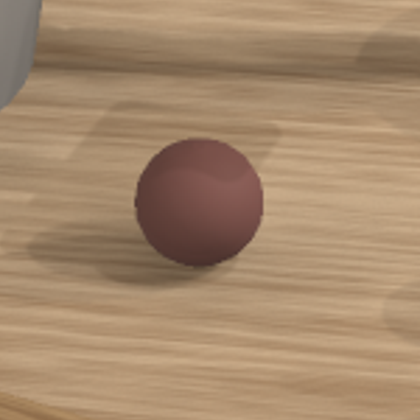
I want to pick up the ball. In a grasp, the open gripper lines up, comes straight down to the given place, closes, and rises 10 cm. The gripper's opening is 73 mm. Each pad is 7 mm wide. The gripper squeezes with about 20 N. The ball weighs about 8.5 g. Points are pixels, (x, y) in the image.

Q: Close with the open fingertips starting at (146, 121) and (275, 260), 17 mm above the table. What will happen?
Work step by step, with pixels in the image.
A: Way in: clear.
The fingers overlap it by 13 mm from their tips.
Width at the pads: 29 mm
Once gripped, the pads press on it about 10° from head-on.
Weight: about 8.5 g
Center of mass: (199, 202), 3 mm horizontally from the middle of where it's gripped
The pads can hold that.
Answer: It's held firmly, and lifts cleanly.
